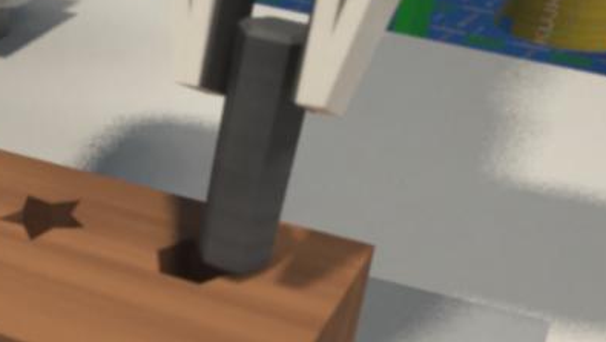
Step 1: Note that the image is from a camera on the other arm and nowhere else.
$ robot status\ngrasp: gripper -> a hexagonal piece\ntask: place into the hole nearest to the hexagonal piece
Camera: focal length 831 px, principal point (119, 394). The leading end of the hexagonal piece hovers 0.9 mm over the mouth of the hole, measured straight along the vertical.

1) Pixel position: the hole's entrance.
(195, 259)

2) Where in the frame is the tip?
(231, 259)

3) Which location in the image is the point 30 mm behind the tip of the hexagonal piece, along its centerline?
(269, 79)

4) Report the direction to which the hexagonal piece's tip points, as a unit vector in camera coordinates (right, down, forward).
[-0.11, 0.79, 0.60]

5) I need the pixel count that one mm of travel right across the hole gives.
5.8

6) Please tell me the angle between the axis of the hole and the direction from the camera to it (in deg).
58 degrees

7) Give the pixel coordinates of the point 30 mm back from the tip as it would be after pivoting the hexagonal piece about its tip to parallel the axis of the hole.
(248, 83)

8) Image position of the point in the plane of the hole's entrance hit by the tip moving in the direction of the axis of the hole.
(231, 263)

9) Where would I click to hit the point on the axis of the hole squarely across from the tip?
(196, 255)

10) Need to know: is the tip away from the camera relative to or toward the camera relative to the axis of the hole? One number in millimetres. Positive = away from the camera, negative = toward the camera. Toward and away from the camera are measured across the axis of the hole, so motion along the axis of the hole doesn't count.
-0.7

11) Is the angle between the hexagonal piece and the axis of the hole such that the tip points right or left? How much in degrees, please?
Left, 6 degrees

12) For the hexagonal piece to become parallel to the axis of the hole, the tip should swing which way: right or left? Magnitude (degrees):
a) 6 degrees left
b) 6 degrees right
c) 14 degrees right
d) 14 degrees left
b

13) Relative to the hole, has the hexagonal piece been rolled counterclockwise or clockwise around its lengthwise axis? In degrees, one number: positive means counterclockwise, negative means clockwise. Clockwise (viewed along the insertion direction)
4

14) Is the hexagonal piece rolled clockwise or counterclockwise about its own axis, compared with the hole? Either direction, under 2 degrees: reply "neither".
Counterclockwise

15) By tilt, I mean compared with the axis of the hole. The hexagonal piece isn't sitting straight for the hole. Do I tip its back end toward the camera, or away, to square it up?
Toward

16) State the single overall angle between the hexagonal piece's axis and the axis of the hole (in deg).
8 degrees
